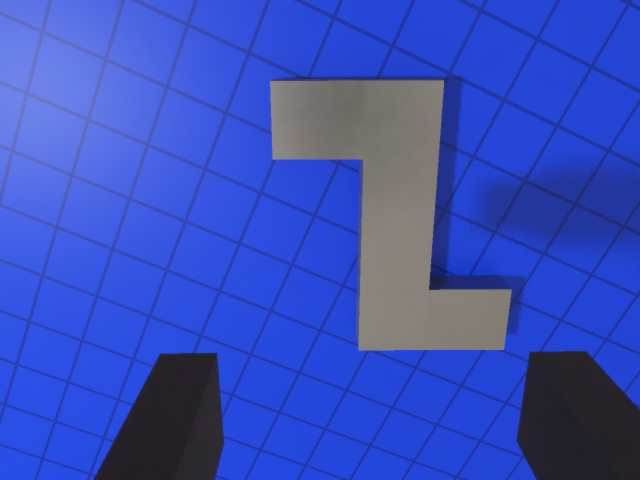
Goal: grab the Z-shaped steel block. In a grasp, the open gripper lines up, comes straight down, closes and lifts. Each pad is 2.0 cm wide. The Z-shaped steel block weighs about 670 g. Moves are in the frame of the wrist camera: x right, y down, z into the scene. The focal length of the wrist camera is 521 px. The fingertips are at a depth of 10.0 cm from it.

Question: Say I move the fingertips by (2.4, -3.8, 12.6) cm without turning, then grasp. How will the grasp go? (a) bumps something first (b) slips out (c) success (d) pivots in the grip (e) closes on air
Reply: c
